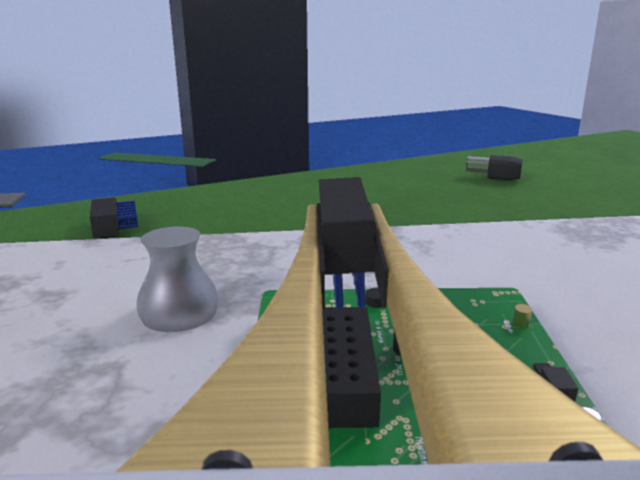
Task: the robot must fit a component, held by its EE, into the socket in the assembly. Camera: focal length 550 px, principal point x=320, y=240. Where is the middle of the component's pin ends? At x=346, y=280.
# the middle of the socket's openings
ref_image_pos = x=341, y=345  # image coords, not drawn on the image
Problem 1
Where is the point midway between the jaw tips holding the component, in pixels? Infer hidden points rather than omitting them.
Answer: x=343, y=218
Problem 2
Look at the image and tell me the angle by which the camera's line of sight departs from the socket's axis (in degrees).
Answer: 53
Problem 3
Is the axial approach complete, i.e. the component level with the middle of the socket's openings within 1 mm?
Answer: No
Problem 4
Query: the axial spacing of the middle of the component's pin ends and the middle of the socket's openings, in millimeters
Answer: 17.7
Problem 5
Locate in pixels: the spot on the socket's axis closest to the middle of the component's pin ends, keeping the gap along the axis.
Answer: x=342, y=287
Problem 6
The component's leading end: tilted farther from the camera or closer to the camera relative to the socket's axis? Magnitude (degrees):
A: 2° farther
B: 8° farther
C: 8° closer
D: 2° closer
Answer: D
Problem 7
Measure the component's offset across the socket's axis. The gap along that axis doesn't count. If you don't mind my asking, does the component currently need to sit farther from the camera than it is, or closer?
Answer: closer
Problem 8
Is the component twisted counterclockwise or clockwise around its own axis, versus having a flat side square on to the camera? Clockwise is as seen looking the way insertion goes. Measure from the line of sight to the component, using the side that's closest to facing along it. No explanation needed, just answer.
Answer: Counterclockwise
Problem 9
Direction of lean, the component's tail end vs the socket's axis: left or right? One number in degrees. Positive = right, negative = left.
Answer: -3
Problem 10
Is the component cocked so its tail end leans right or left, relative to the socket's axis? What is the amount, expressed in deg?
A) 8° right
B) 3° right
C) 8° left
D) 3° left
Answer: D
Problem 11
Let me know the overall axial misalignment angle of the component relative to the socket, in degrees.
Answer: 4
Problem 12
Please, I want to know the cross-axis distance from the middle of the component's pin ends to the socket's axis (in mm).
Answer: 3.6
